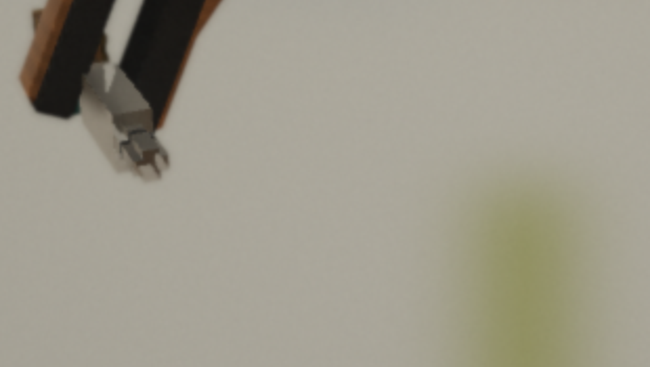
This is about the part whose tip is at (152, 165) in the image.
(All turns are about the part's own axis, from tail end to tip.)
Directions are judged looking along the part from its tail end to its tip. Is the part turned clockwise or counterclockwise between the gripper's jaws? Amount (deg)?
clockwise, 25 degrees
